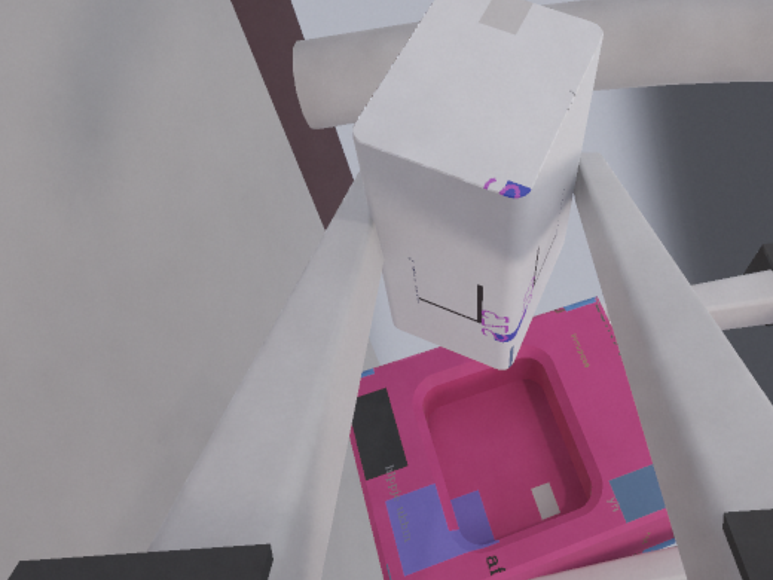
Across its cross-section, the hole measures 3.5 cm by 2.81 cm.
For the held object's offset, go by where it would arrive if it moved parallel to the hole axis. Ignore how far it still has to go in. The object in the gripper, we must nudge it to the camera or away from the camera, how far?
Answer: To the camera, 17.1 mm.
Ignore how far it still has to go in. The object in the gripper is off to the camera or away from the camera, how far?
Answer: Away from the camera, 17.1 mm.
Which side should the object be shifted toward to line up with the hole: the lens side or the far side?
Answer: the lens side
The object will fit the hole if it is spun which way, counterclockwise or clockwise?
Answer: counterclockwise
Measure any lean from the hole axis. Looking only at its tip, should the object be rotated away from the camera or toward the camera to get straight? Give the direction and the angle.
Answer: Toward the camera, 6°
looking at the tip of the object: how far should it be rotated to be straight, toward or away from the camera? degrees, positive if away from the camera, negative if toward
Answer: -6°
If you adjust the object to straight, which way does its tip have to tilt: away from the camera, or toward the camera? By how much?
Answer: Toward the camera, 6 degrees
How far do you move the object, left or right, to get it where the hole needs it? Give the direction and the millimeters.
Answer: 3.1 mm right
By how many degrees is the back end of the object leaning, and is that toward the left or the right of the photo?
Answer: 2°, toward the right.
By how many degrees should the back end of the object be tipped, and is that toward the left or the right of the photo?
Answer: 2°, toward the left.
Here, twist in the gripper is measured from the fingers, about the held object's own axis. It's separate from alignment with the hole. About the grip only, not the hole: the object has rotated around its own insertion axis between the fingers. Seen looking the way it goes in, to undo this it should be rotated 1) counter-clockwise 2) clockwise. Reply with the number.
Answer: 1
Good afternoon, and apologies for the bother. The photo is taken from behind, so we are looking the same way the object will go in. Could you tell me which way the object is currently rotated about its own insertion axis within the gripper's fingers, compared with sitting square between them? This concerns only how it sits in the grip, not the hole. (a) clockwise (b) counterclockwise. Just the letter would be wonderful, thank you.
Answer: a
